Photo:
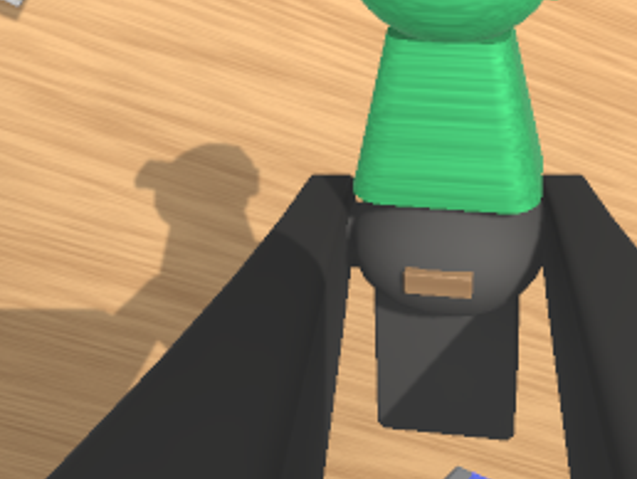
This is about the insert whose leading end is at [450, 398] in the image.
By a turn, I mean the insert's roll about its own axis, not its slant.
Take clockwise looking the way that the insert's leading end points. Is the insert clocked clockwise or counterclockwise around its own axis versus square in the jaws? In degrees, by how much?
Clockwise, 7 degrees
